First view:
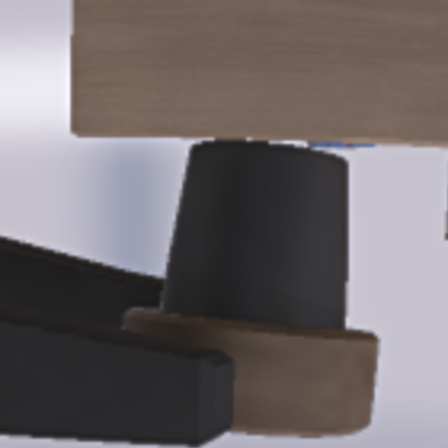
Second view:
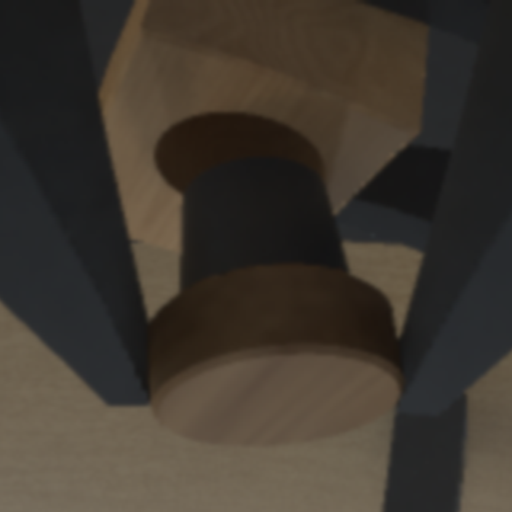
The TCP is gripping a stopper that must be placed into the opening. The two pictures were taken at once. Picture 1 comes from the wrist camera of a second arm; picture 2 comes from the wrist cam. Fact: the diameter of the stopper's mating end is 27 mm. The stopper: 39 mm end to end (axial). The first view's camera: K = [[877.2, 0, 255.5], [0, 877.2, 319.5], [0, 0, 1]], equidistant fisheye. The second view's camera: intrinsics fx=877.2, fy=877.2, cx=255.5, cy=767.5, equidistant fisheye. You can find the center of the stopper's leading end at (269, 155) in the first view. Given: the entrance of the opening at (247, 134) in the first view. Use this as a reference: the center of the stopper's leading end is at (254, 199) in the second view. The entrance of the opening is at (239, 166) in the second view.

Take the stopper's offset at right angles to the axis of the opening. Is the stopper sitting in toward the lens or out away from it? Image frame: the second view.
out
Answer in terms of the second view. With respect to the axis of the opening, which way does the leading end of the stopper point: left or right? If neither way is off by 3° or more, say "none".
left
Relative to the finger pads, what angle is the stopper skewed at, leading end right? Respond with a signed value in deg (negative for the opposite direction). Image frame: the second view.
-7
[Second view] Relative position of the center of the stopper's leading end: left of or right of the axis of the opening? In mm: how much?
right, 3.4 mm
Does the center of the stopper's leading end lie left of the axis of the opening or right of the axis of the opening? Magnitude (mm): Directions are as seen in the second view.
right, 3.4 mm
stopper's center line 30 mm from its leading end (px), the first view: (248, 357)
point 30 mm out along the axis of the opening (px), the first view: (242, 323)
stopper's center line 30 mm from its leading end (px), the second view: (273, 354)
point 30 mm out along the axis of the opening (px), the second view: (209, 318)
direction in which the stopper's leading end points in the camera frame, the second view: [-0.10, -1.00, -0.02]
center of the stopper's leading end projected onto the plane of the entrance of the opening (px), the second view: (257, 186)
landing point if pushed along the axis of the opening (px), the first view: (269, 136)
